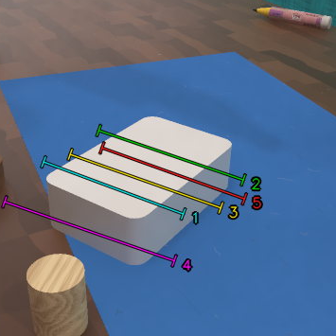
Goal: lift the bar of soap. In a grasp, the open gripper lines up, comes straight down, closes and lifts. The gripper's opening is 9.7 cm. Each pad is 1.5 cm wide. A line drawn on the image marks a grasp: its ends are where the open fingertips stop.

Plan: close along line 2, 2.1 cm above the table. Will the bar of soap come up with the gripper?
Yes.
